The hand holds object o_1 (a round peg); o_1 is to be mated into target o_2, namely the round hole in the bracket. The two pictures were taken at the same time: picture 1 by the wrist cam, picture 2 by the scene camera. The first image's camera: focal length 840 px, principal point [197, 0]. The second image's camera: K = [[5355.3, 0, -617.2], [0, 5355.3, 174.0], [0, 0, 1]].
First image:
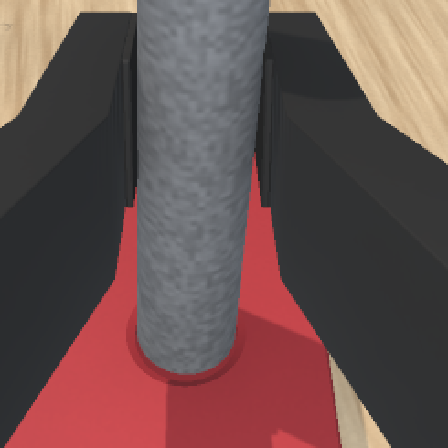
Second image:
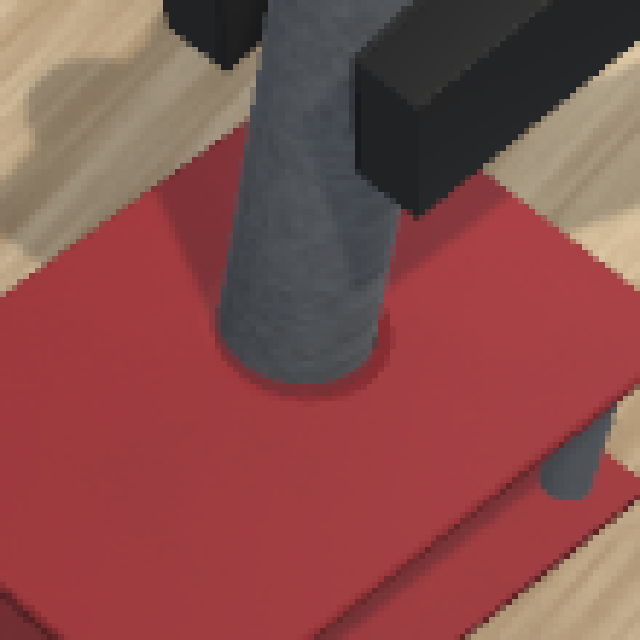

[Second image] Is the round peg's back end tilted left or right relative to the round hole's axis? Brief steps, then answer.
Tip at [297, 324]
30 mm back along its center line: [337, 97]
If it were straight, that would be at [347, 106]
The difference has a component of 11.6 px left
At about 11.75 px/mm, that's 11.6 / 11.75 = 1.0 mm
Its back end leans asin(1.0 / 30) = 2° that way, so its tip points right
Answer: Left
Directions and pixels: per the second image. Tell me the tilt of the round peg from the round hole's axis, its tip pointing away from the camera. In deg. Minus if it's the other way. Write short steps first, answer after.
Tip at [297, 324]
30 mm back along its center line: [337, 97]
If it were straight, that would be at [347, 106]
The difference has a component of 6.6 px away from the camera
At about 8.56 px/mm, that's 6.6 / 8.56 = 0.8 mm
Its back end leans asin(0.8 / 30) = 2° that way, so its tip points towards the camera
Answer: -2
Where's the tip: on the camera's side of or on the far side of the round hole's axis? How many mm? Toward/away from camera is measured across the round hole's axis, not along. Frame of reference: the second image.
0.0 mm
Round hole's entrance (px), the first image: [186, 330]
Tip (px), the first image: [186, 329]
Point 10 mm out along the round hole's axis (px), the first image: [185, 285]
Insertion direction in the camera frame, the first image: [0.00, 0.84, 0.54]
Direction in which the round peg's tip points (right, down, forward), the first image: [-0.04, 0.84, 0.54]
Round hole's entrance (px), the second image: [296, 327]
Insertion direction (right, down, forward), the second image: [-0.01, 0.65, 0.76]
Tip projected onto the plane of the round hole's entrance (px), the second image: [296, 327]
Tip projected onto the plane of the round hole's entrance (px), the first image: [186, 331]
